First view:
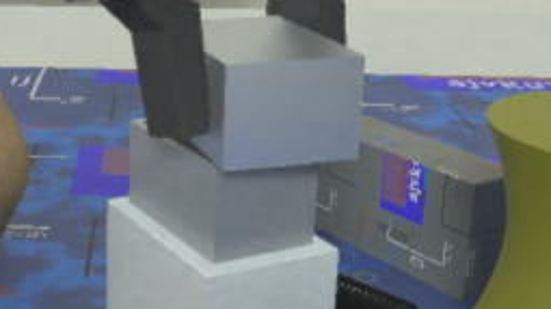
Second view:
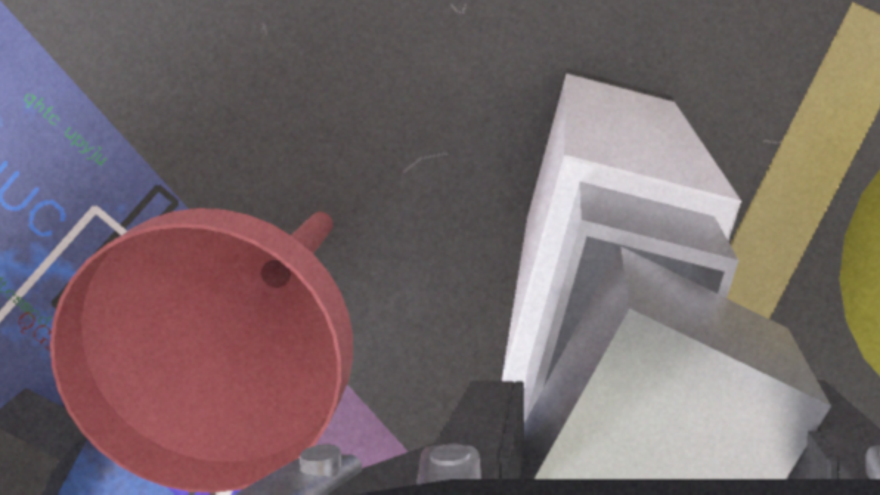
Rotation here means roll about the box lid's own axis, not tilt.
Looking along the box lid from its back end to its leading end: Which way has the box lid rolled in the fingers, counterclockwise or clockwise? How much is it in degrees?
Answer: clockwise, 27 degrees

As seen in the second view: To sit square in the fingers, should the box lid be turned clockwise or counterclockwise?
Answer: counterclockwise

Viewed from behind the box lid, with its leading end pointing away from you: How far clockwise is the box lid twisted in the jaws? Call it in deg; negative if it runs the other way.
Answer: 27
